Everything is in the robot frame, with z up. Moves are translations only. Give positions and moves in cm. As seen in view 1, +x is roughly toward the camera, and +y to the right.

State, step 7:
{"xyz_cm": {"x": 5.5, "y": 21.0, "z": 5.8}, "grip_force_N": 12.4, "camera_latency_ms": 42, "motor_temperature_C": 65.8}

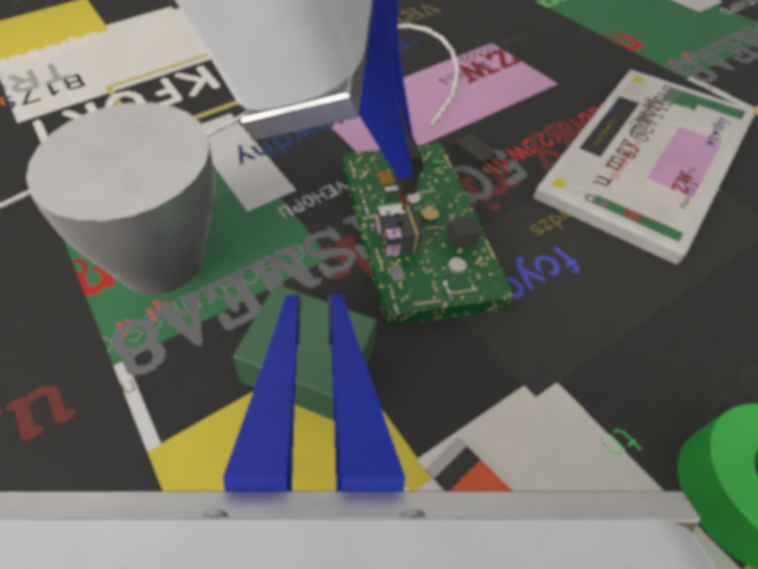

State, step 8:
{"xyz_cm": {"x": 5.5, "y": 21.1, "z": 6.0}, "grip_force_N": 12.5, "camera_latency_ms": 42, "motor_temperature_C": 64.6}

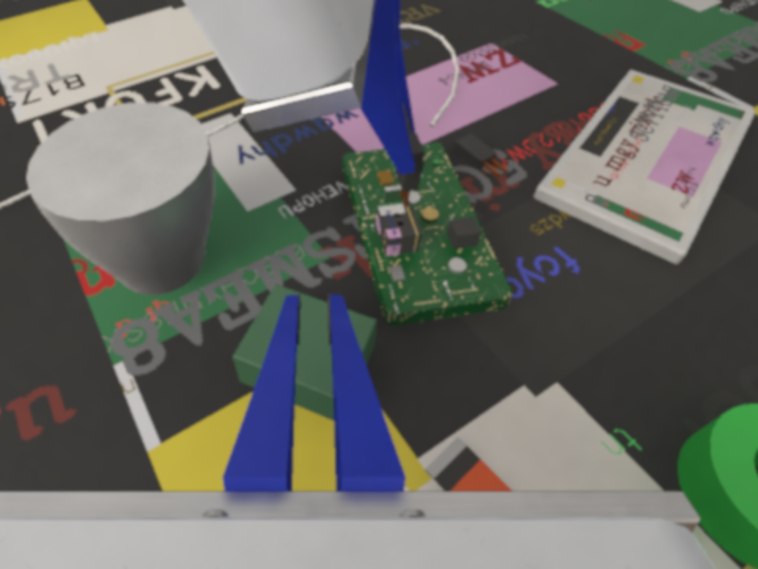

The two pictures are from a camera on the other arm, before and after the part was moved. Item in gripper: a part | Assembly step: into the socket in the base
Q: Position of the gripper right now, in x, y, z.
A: {"x": 5.5, "y": 21.1, "z": 6.0}
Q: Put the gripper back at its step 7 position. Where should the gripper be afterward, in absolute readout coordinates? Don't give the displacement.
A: {"x": 5.5, "y": 21.0, "z": 5.8}
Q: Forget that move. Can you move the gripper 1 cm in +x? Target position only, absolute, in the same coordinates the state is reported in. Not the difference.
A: {"x": 6.5, "y": 21.1, "z": 6.0}
